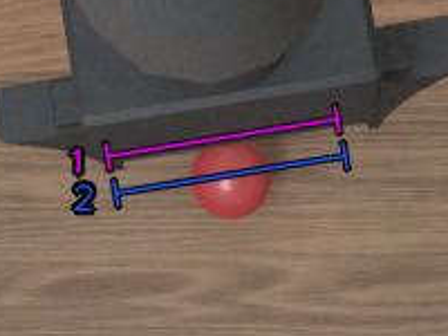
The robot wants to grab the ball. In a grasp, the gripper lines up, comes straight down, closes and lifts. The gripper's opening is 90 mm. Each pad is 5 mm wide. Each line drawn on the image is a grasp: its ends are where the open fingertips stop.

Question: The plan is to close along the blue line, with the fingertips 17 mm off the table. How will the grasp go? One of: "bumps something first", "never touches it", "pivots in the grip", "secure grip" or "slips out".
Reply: secure grip
